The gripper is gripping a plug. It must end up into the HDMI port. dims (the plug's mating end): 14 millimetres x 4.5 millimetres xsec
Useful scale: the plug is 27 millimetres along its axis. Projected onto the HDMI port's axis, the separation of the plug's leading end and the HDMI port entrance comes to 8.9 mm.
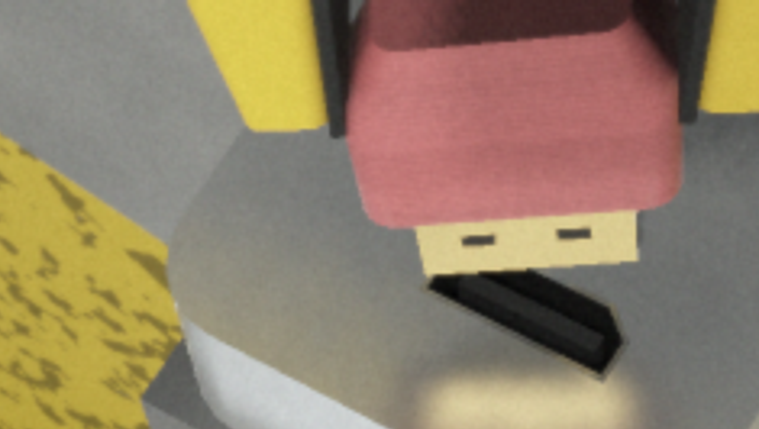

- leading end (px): [530, 240]
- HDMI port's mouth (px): [530, 304]
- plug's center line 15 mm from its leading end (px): [514, 115]
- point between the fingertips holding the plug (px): [511, 62]
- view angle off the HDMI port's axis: 28°
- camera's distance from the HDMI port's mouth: 16.8 cm
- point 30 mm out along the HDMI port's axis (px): [531, 56]
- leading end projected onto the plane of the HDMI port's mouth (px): [530, 304]
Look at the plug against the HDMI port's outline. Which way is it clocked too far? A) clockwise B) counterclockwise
B
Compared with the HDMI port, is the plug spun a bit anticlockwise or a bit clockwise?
anticlockwise
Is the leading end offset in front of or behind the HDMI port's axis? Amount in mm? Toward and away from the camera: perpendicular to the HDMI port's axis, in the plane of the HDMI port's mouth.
0 mm
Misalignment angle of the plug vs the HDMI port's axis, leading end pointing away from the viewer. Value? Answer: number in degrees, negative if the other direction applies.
0
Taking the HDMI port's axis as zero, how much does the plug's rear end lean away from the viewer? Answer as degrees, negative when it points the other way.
0
